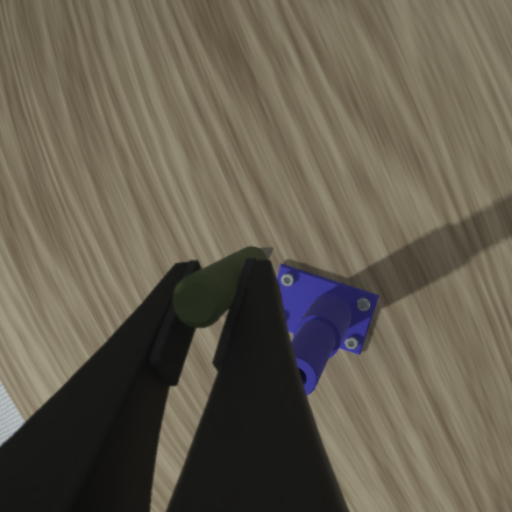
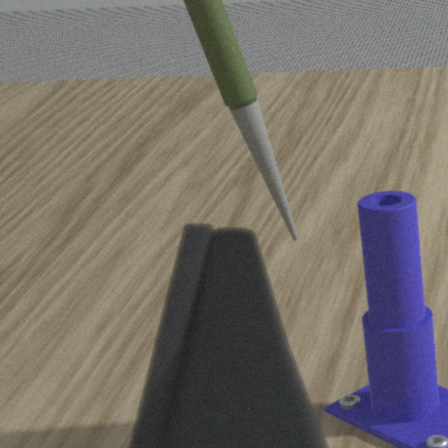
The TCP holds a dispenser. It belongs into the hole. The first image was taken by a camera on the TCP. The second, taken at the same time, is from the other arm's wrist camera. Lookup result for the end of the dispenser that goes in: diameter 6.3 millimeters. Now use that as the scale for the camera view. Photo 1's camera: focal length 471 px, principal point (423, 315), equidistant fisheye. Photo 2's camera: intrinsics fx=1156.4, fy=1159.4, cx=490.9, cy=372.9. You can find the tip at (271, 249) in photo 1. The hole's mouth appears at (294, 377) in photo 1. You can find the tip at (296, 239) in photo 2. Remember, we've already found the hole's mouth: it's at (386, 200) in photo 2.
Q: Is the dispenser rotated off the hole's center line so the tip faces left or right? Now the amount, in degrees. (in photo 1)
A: 11 deg left

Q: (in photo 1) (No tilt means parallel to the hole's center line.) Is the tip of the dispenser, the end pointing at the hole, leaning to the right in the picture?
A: No

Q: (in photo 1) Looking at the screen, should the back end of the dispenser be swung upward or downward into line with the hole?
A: downward

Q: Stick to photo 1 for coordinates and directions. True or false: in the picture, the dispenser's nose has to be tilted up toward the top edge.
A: True

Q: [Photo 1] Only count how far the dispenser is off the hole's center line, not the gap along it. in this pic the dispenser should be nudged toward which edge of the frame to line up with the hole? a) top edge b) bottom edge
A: b

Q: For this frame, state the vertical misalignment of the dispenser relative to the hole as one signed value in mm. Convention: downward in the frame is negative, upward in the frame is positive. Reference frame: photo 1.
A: +44.7 mm
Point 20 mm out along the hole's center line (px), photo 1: (277, 408)
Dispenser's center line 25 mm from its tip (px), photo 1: (257, 258)
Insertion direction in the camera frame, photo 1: [0.01, -0.34, 0.94]
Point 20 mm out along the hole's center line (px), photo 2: (379, 125)
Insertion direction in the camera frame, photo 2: [0.04, 0.88, 0.47]
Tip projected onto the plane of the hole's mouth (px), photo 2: (299, 264)
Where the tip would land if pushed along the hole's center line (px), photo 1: (277, 244)
